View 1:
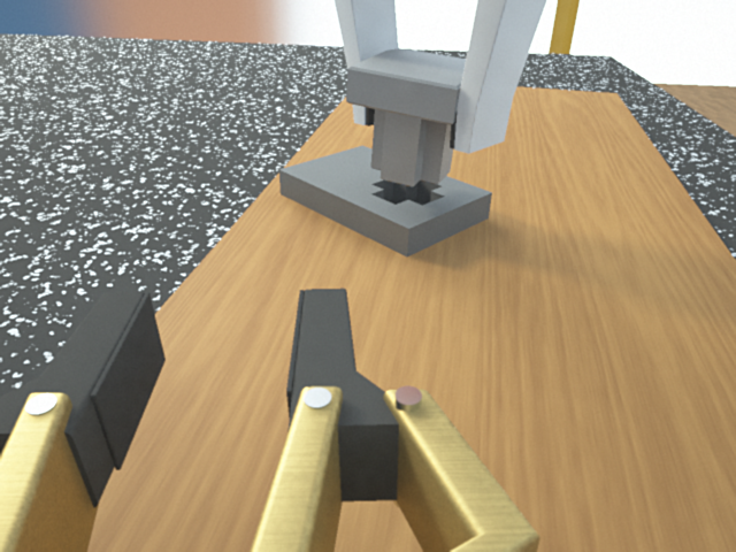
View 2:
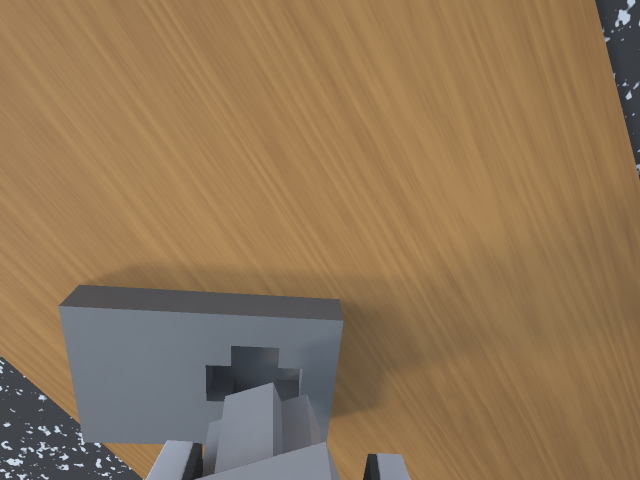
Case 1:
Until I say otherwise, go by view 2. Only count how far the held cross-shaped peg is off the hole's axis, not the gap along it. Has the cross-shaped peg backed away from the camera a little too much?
Yes
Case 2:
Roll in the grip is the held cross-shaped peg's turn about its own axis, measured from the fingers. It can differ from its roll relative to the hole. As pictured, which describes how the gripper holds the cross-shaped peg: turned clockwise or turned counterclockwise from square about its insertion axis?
It's held turned counterclockwise from square.
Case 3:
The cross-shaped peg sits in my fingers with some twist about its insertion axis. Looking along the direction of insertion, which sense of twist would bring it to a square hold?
Clockwise
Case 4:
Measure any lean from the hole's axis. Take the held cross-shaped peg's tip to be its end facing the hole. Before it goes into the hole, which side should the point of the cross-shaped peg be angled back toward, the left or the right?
It should be angled back toward the right.
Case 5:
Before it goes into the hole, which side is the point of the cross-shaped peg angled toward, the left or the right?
It's angled toward the left.
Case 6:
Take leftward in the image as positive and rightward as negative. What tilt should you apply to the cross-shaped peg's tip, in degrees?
-3°
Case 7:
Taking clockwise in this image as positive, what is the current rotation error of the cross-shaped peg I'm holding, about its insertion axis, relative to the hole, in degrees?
-21°
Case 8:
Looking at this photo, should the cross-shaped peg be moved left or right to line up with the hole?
It should be moved left.
